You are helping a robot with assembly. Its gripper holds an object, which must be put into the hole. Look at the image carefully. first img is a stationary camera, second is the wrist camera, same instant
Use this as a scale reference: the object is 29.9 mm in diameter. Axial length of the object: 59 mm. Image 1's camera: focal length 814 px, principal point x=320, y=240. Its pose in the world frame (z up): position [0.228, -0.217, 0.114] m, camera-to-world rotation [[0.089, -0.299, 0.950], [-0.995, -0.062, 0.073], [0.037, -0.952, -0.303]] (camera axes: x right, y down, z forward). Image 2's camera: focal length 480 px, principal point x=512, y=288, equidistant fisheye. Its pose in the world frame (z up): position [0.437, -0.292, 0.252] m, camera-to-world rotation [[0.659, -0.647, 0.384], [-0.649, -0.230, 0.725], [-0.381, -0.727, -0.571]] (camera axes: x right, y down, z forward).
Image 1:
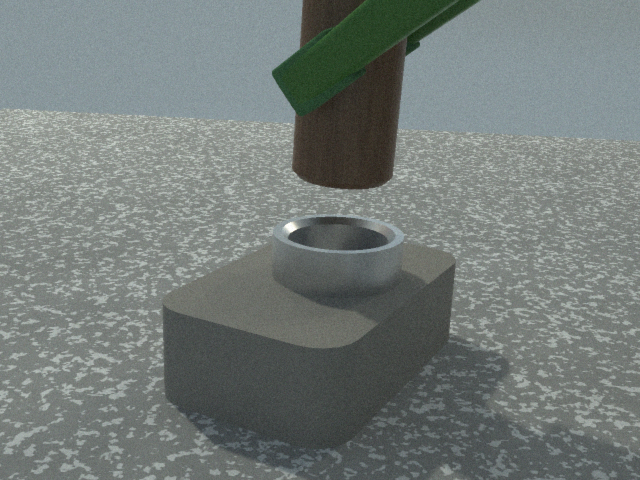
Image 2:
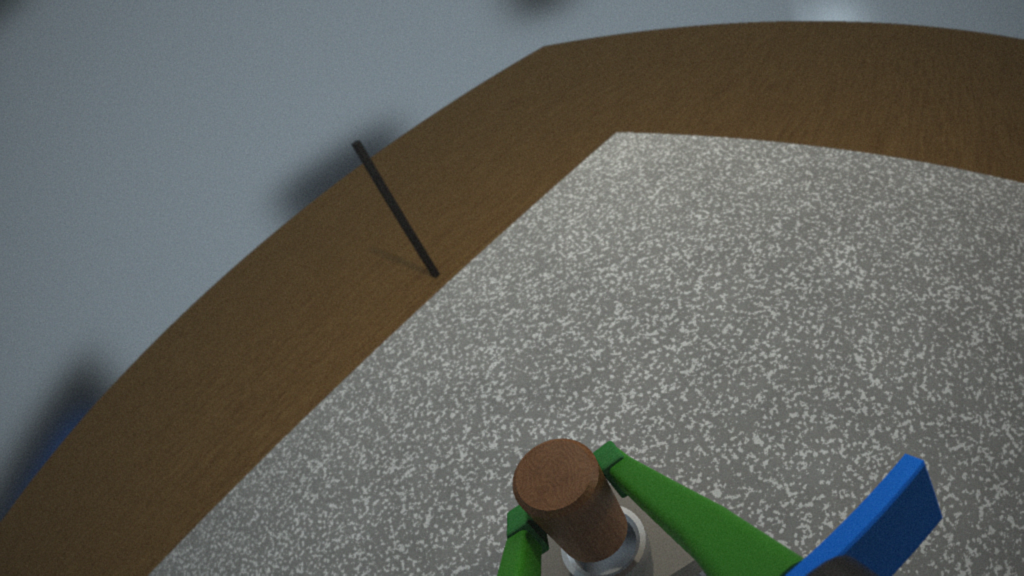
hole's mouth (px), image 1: x=338, y=232
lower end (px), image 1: x=341, y=178
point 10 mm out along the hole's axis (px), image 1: x=339, y=200
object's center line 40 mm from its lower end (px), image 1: x=353, y=40
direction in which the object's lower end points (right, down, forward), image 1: [-0.07, 0.95, 0.31]
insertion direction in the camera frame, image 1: [-0.04, 0.95, 0.30]
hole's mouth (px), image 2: x=602, y=542
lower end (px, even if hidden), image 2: x=593, y=531
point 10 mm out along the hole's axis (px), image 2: x=597, y=535
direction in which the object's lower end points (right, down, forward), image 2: [0.36, 0.71, 0.60]
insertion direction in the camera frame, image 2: [0.38, 0.73, 0.57]
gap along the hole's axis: 17.0 mm
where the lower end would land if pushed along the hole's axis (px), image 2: x=602, y=543
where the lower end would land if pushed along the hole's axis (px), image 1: x=339, y=232
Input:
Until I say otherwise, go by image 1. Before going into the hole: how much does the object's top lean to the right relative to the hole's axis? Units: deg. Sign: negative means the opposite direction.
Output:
2
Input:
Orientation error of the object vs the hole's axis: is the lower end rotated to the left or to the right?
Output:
left
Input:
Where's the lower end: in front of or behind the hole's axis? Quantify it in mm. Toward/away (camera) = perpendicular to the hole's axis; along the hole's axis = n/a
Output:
in front, 0.1 mm
